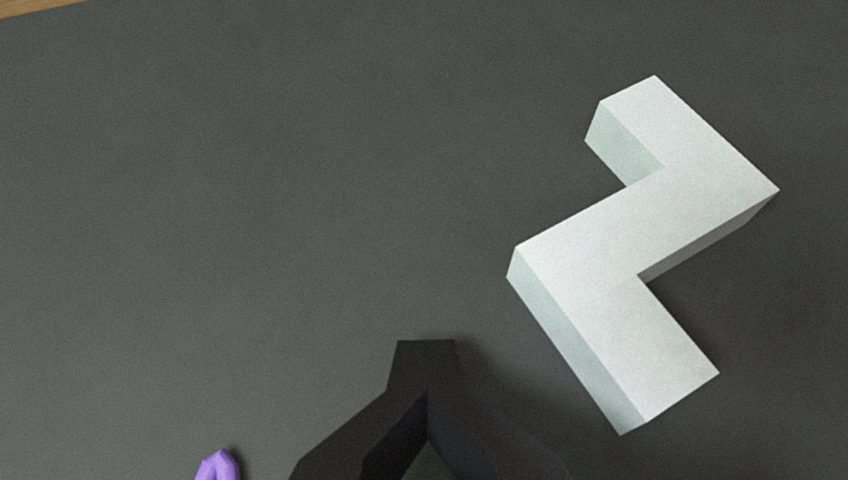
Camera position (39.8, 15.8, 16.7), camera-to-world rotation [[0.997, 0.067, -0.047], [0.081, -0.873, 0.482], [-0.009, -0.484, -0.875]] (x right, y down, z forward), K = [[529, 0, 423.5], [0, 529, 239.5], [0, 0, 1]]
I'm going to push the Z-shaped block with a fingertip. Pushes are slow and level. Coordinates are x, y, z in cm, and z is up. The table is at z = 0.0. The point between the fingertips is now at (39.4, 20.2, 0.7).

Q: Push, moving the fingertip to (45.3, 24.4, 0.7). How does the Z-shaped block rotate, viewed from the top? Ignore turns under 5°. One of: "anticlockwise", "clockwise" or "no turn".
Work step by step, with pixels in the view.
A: The push goes from (426, 363) to (611, 256).
In the view, it goes mostly right.
The center of mass is at (639, 234). Projected to the push's height, it's at (635, 240).
The push's line passes through the center of mass.
Pushing right, through the center of mass, slides it with almost no turn.
Answer: no turn

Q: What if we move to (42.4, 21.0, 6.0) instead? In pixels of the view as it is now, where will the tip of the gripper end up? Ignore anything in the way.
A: (564, 273)
